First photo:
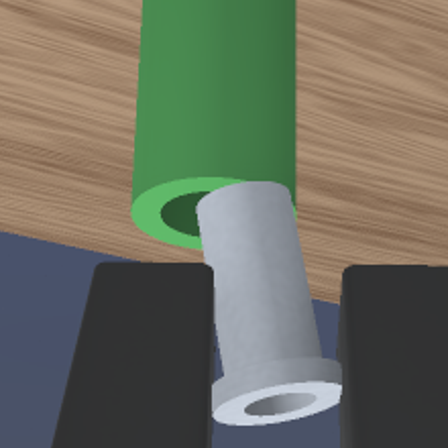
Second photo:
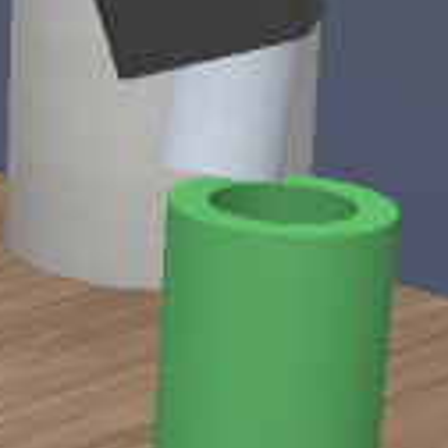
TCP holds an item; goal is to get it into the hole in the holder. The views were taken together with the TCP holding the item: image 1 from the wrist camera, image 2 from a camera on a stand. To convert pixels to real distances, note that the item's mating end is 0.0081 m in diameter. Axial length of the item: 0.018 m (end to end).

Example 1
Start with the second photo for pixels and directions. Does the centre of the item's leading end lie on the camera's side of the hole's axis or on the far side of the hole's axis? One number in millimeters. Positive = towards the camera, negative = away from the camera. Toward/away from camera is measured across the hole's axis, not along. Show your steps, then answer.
The second photo: tip at [220, 171], hole at [283, 203]
The first photo: tip at [243, 202], hole at [213, 215]
Let g be the gap along the axis, d the offset away from the second photo's camera, and s the offset to the right in the second photo
s ≈ -4.0 mm
In the second photo it looks 1.7 mm out along the axis: 0.97 g + 0.26 d = 1.7
In the first photo it looks 2.5 mm across the axis (right is positive): 0.98 d + 0.19 s = 2.5
Solving: g = 0.9 mm, d = 3.3 mm
So: -3.3
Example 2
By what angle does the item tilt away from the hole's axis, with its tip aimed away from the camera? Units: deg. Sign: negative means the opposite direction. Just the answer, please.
-10
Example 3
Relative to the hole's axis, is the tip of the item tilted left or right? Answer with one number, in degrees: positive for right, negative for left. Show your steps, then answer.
Tip at [220, 171]
10 mm back along its center line: [243, 12]
If it were straight, that would be at [230, 14]
The difference has a component of 12.0 px right
At about 16.07 px/mm, that's 12.0 / 16.07 = 0.7 mm
Its back end leans asin(0.7 / 10) = 4° that way, so its tip points left
So: -4
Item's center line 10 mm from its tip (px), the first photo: [263, 312]
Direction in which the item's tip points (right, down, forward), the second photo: [-0.15, 0.96, 0.22]
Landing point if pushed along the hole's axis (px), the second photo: [220, 185]
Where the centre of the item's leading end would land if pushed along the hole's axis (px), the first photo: [243, 192]
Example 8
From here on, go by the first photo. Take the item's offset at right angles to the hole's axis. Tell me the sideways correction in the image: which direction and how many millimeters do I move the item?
Left, 2.5 mm
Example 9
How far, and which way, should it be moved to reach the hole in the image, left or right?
2.5 mm left
